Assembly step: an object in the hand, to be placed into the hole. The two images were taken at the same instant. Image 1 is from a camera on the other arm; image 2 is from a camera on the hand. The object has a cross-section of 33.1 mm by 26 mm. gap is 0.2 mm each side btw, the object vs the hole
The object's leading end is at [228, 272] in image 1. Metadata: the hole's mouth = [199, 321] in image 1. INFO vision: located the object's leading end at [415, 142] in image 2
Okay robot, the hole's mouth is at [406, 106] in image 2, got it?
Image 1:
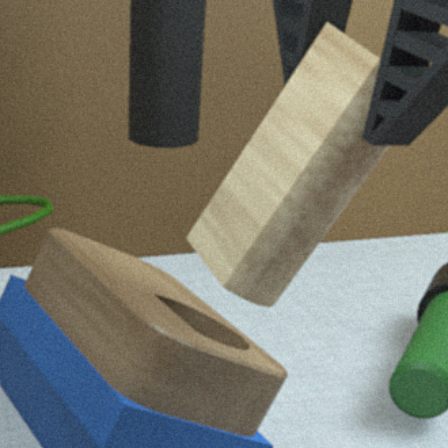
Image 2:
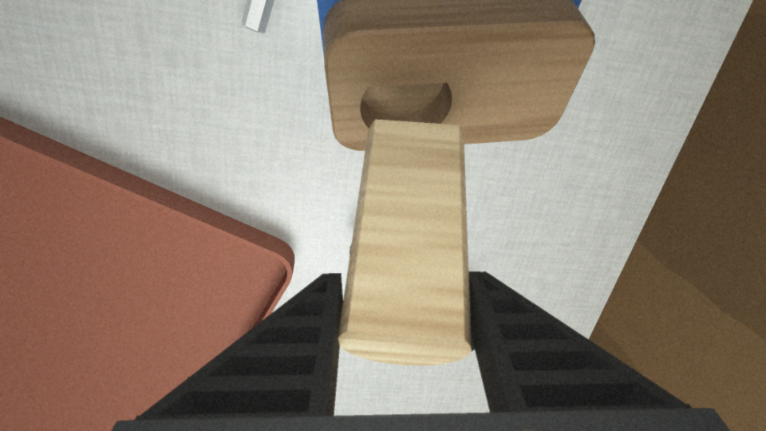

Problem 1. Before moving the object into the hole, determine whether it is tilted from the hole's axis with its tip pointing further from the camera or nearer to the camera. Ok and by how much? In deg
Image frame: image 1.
8° further
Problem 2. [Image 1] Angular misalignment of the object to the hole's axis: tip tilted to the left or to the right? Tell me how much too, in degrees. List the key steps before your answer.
Tip at [228, 272]
50 mm back along its center line: [330, 122]
If it were straight, that would be at [311, 111]
The difference has a component of 21.7 px to the right
At about 3.66 px/mm, that's 21.7 / 3.66 = 5.9 mm
Its rear end leans asin(5.9 / 50) = 7° that way, so its tip points to the left
Answer: 7° left
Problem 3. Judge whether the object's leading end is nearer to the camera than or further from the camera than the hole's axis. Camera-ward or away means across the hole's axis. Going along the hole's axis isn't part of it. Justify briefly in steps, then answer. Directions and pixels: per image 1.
Image 1: tip at [228, 272], hole at [199, 321]
Image 2: tip at [415, 142], hole at [406, 106]
Let g be the gap along the axis, d the offset away from image 1's camera, and s the offset to the right in image 1
s ≈ 0.7 mm
In image 1 it looks 16.5 mm out along the axis: 0.98 g + 0.18 d = 16.5
In image 2 it looks 0.6 mm across the axis (right is positive): 0.66 d - 0.75 s = 0.6
Solving: g = 16.5 mm, d = 1.7 mm
Answer: further
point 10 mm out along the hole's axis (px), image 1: [215, 291]
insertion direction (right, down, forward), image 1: [-0.45, 0.86, 0.26]
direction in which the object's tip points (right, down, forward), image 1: [-0.53, 0.76, 0.39]
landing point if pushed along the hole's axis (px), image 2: [408, 110]
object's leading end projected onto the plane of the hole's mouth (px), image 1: [202, 322]
